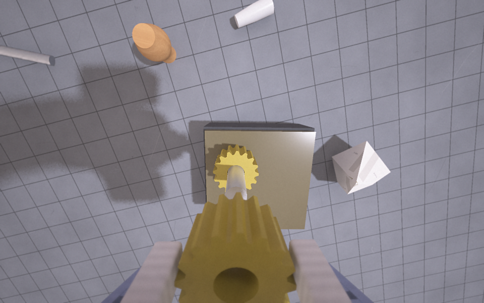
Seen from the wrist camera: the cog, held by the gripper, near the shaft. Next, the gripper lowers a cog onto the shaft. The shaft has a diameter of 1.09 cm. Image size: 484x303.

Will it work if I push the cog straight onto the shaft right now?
Yes. It's lined up and straight, so slide it straight on.
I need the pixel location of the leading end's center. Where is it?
[235, 231]
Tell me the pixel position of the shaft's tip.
[236, 196]
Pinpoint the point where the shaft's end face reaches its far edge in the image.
[236, 206]
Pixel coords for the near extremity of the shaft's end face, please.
[236, 186]
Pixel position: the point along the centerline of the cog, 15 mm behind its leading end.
[236, 266]
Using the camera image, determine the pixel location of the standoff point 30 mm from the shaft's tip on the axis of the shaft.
[236, 239]
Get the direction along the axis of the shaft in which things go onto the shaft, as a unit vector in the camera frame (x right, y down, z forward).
[-0.02, -0.25, 0.97]
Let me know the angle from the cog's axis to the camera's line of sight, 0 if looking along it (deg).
37
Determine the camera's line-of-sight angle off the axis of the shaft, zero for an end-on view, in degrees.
28
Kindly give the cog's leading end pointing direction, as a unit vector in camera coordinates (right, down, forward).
[-0.02, -0.24, 0.97]
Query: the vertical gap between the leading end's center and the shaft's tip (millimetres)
26
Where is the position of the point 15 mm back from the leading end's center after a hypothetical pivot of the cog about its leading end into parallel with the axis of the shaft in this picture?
[235, 266]
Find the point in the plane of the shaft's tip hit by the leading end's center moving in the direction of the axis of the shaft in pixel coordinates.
[235, 196]
